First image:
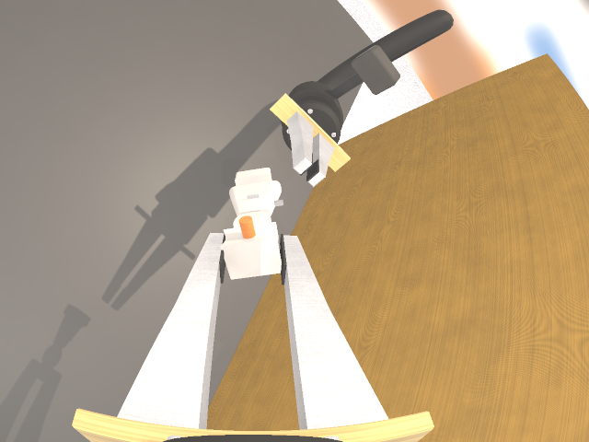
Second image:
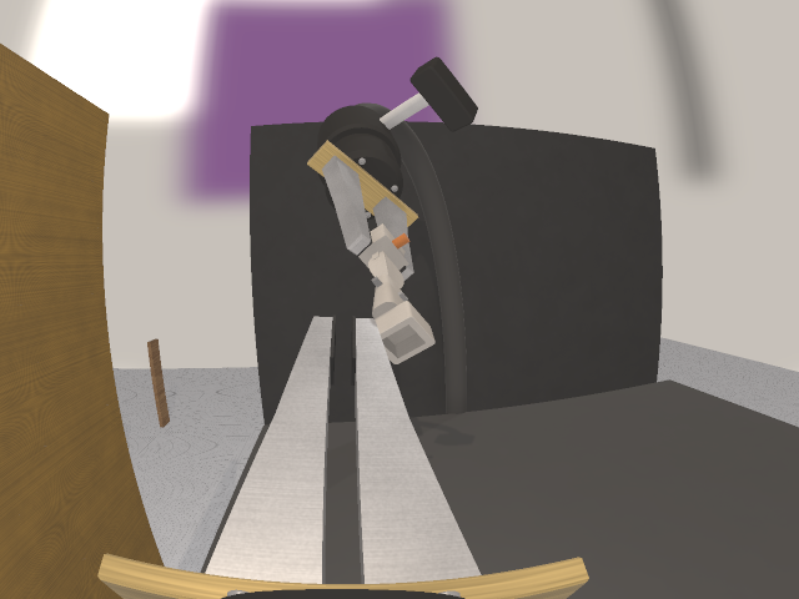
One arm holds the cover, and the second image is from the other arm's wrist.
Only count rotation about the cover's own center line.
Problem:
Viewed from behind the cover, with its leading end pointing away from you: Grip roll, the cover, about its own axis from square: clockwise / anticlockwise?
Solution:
anticlockwise
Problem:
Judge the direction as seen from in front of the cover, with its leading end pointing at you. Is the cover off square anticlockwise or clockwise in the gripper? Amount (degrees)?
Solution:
12° clockwise
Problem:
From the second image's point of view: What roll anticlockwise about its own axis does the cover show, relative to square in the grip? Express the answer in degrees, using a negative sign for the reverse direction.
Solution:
-12
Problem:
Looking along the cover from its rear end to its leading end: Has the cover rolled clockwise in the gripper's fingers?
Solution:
no
